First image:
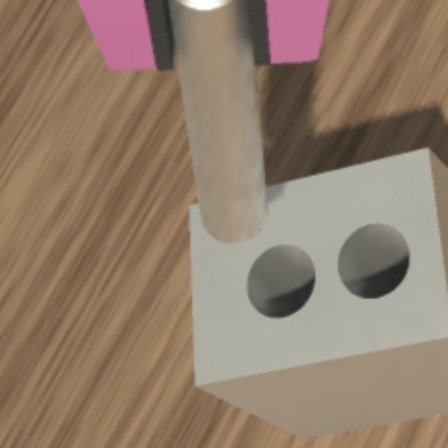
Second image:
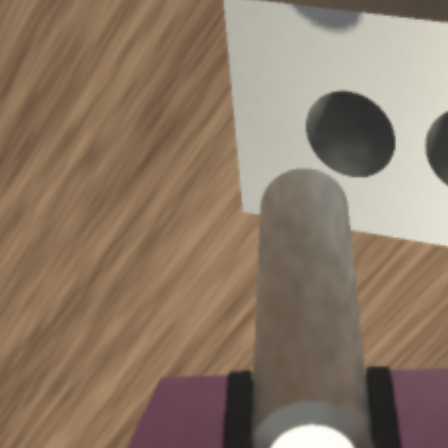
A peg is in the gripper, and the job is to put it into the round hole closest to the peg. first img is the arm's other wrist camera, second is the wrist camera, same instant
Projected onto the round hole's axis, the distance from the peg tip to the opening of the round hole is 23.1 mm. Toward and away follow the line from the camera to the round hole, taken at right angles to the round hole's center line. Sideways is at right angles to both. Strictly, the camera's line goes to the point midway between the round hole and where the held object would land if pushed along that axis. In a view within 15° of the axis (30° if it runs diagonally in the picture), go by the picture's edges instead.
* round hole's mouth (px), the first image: (280, 280)
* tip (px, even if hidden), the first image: (234, 218)
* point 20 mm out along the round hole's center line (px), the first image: (228, 244)
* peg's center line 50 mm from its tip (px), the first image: (211, 17)
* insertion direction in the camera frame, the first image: [0.43, 0.46, 0.78]
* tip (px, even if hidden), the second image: (304, 205)
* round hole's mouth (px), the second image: (350, 134)
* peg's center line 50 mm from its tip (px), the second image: (310, 407)
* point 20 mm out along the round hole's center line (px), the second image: (293, 208)
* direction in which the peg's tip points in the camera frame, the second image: [-0.04, -0.46, 0.89]
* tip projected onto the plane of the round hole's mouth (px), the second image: (369, 119)
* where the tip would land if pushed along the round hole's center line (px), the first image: (294, 262)

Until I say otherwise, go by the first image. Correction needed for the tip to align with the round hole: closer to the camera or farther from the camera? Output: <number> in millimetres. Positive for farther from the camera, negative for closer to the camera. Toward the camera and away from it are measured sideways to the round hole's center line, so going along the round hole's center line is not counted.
0.3

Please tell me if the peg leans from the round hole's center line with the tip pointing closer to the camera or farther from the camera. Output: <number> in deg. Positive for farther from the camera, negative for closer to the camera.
11.0

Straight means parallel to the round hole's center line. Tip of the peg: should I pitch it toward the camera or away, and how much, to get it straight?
Toward, 11.0°

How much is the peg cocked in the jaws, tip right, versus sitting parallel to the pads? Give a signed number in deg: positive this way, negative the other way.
0.0

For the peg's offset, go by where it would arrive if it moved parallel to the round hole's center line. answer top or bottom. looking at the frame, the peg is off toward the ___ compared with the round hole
top

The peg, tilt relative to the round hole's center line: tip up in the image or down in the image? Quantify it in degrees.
down, 22.4 deg

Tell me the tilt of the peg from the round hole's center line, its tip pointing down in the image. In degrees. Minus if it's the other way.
22.4

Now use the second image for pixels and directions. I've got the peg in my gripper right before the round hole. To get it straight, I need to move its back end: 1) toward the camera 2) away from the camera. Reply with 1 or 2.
2

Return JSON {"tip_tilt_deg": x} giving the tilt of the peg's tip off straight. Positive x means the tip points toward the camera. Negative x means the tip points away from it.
{"tip_tilt_deg": -21.2}
